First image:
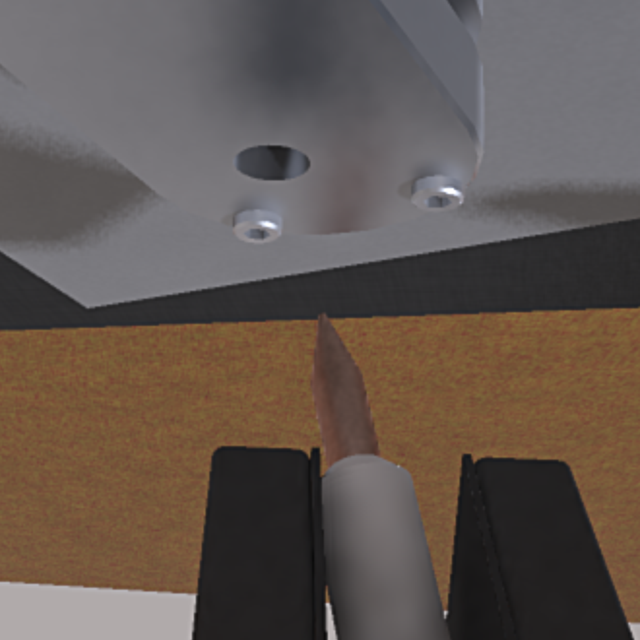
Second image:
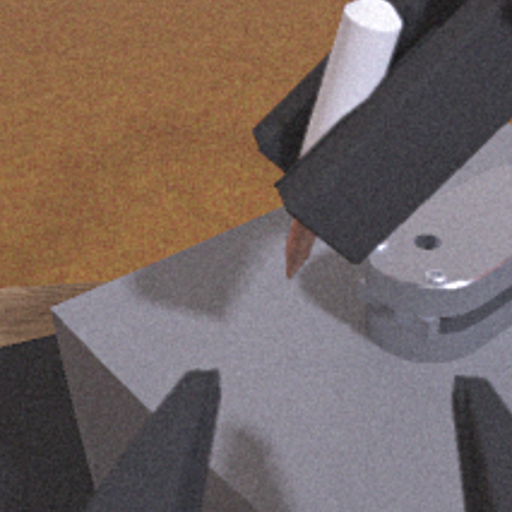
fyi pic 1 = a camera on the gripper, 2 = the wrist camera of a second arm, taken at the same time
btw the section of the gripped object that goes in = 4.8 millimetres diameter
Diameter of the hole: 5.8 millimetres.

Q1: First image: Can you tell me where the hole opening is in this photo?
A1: (272, 163)
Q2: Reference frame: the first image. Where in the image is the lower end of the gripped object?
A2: (322, 315)
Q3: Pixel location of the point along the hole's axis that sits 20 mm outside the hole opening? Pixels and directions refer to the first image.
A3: (261, 416)
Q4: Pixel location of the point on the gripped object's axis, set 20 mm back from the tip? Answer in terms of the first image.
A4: (363, 504)
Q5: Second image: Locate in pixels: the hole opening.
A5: (427, 241)
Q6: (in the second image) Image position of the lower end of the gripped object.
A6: (288, 278)
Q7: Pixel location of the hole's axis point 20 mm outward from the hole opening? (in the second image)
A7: (432, 153)
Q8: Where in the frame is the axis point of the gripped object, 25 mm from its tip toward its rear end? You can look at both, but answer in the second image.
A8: (322, 174)
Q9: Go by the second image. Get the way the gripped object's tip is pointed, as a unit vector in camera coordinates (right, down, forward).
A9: [-0.27, 0.82, 0.51]
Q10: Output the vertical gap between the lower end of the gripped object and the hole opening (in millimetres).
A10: 0.3 mm
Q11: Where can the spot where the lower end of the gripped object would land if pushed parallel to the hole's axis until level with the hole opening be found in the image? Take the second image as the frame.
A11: (288, 279)
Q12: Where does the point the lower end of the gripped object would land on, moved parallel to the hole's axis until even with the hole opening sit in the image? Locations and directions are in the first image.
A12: (322, 313)
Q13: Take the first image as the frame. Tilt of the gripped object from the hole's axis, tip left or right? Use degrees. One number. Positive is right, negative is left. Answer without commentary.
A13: -11
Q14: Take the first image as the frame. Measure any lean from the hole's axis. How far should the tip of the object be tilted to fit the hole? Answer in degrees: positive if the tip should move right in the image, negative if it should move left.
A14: +11°
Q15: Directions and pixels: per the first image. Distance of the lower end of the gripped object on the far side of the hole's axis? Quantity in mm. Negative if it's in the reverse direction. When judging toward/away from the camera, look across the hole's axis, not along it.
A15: 29.7
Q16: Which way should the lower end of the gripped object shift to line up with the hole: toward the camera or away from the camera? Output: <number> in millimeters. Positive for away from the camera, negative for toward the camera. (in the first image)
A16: -29.7
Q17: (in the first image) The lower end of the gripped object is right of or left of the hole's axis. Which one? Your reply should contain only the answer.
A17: Right
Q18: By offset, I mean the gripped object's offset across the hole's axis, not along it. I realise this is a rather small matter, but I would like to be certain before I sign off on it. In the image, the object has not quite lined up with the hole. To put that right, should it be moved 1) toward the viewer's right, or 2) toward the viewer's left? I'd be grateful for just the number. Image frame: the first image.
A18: 2
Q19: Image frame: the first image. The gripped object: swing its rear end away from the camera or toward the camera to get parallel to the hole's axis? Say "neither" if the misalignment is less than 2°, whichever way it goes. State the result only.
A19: Away
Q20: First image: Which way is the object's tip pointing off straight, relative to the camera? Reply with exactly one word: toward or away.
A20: away
